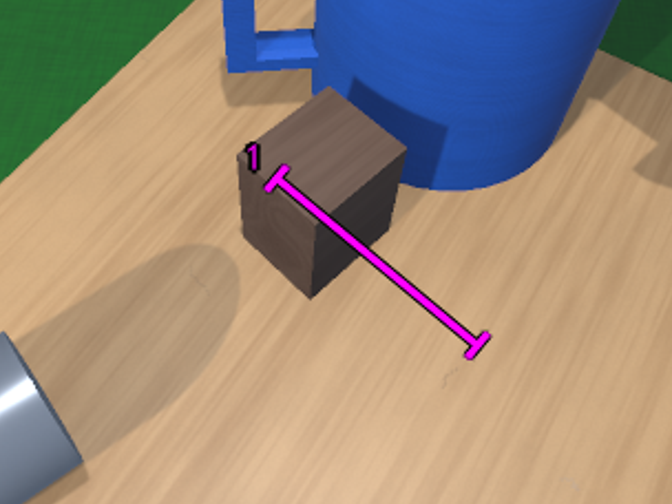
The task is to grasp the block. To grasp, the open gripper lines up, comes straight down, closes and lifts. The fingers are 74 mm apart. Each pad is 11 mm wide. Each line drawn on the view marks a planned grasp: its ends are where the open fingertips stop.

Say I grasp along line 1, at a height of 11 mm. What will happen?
It's held firmly, and lifts cleanly.
